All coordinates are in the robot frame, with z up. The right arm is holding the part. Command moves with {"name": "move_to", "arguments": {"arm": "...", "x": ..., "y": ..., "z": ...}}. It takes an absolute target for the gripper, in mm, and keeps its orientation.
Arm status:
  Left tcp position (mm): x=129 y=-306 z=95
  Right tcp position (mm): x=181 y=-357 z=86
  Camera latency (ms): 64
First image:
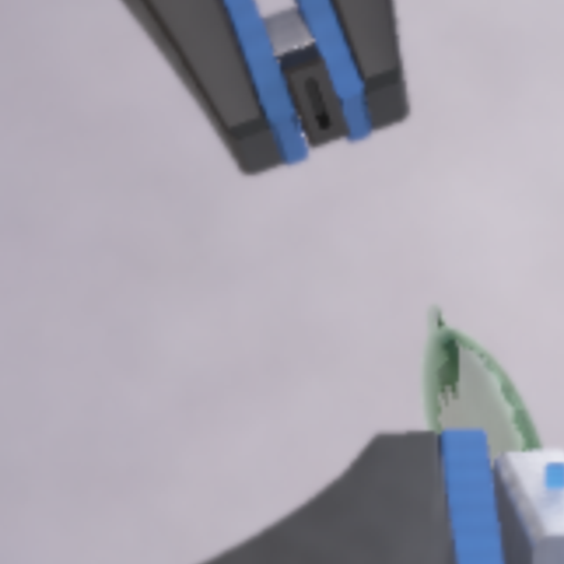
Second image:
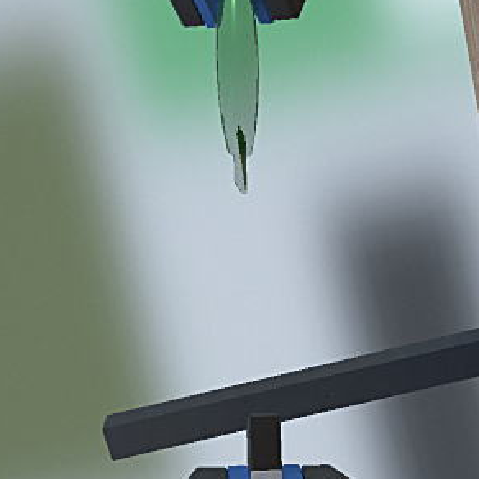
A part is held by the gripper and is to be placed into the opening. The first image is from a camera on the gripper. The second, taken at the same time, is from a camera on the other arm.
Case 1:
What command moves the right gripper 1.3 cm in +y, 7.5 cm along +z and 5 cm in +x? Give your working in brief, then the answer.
Now at x=181 y=-357 z=86
Move by x=50 y=13 z=75
x: 181 + 50 = 231
y: -357 + 13 = -344
z: 86 + 75 = 161
Final answer: {"name": "move_to", "arguments": {"arm": "right", "x": 231, "y": -344, "z": 161}}
